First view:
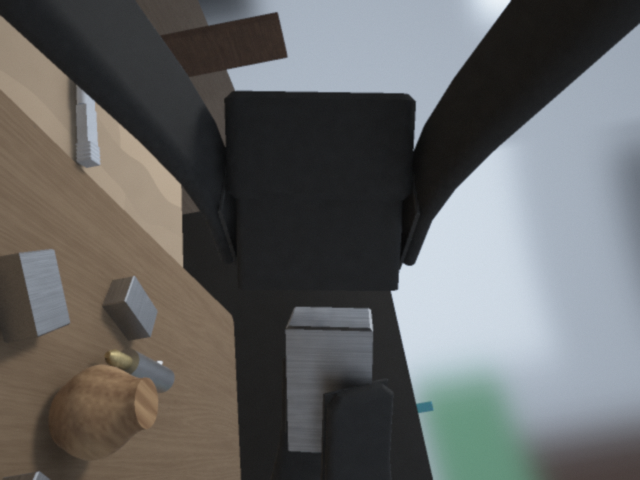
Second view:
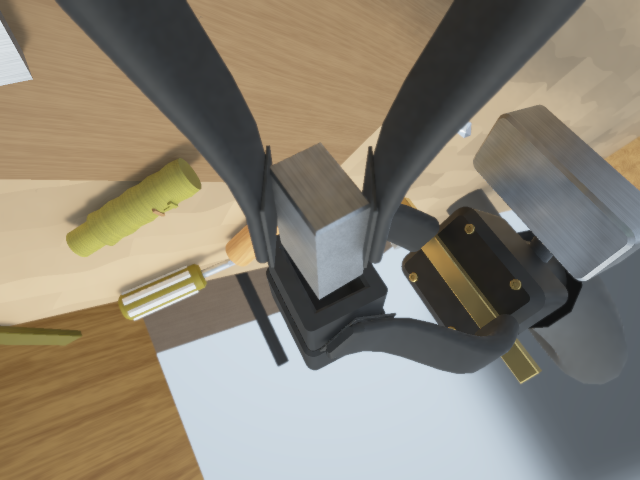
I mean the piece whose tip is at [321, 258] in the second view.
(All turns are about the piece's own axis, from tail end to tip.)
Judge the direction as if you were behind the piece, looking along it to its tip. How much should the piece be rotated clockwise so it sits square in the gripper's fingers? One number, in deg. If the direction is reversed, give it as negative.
+32
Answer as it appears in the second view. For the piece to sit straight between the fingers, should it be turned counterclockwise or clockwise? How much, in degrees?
Clockwise, 32 degrees
